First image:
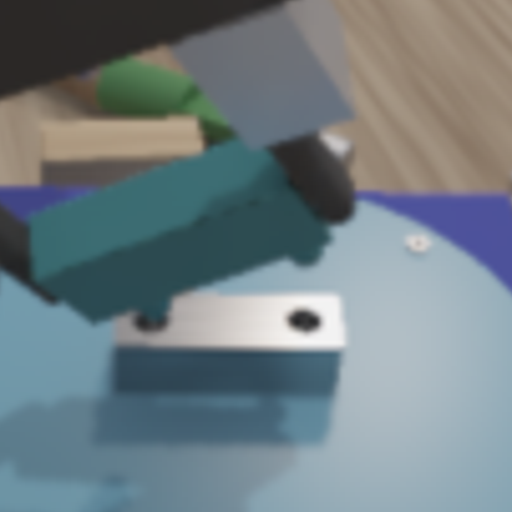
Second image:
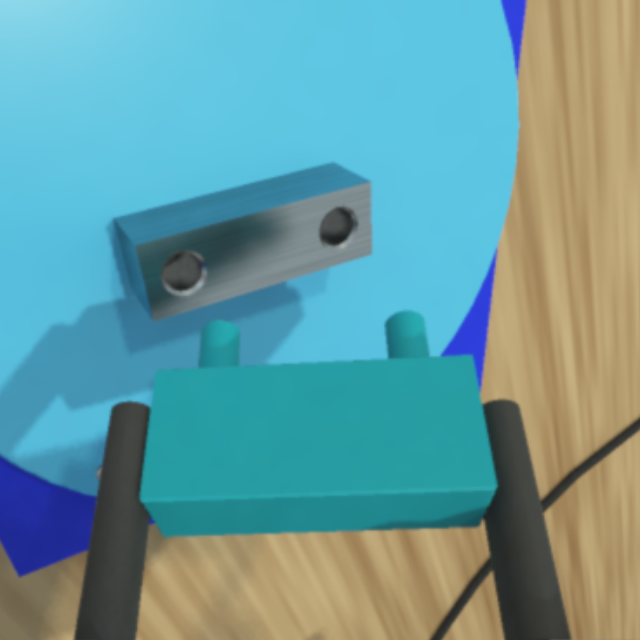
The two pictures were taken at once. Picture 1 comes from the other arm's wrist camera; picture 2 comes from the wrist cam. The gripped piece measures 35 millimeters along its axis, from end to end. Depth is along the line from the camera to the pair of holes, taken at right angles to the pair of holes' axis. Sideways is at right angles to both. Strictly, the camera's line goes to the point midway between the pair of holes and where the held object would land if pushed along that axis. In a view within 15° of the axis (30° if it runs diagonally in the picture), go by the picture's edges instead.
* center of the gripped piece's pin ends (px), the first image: (232, 280)
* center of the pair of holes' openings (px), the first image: (228, 319)
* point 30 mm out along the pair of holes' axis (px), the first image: (235, 208)
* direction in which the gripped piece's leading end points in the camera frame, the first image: [0.39, 0.40, 0.83]
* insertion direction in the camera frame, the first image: [-0.05, 0.74, 0.67]
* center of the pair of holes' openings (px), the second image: (264, 250)
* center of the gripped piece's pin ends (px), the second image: (311, 325)
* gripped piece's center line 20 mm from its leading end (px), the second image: (314, 426)
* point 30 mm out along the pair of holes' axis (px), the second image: (347, 319)
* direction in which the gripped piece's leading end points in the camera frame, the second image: [0.00, -0.85, 0.53]
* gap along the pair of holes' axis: 18 mm
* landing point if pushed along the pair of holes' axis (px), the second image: (267, 285)
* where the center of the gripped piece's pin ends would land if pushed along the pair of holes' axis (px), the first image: (228, 344)
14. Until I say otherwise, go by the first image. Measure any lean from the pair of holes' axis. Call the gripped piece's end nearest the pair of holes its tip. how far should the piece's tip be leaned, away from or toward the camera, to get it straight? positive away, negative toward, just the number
-24°
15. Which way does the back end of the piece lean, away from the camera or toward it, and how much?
Toward the camera, 24 degrees.
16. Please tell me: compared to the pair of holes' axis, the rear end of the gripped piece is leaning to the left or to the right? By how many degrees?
24 deg left
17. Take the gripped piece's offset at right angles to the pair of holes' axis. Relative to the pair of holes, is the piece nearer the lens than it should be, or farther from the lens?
Nearer
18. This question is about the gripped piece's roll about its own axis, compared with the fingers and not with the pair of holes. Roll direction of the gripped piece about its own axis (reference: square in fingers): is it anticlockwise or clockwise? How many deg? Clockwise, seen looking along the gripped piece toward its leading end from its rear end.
4 deg anticlockwise
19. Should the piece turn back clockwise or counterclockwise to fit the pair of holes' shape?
clockwise
